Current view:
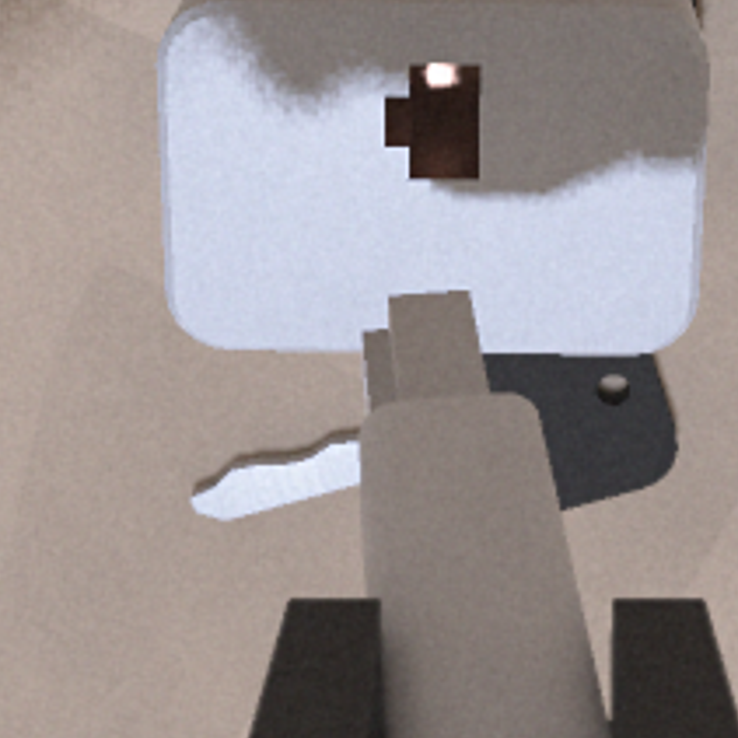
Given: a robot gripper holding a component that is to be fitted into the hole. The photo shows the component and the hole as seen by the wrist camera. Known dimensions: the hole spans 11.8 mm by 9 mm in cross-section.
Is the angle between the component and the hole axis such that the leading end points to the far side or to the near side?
near side

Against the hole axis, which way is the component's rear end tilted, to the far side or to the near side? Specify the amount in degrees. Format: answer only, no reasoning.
far side, 8.7°

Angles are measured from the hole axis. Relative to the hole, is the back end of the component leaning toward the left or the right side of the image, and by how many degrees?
Toward the right side, 8.3 degrees

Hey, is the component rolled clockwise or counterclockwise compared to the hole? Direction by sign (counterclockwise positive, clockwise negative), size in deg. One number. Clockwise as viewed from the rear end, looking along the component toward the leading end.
+0.8

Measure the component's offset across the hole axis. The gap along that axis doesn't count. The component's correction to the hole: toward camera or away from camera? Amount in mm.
Toward camera, 8.5 mm.

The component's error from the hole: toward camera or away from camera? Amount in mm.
Away from camera, 8.5 mm.

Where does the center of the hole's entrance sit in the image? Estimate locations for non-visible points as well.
[444, 122]

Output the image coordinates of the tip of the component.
[429, 348]

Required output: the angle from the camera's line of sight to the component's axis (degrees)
39.1°

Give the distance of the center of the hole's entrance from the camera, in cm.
17.3 cm

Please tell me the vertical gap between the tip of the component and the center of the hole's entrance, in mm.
27.5 mm

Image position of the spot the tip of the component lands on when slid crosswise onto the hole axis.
[434, 254]

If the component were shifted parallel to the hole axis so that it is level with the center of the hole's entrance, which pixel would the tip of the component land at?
[439, 204]
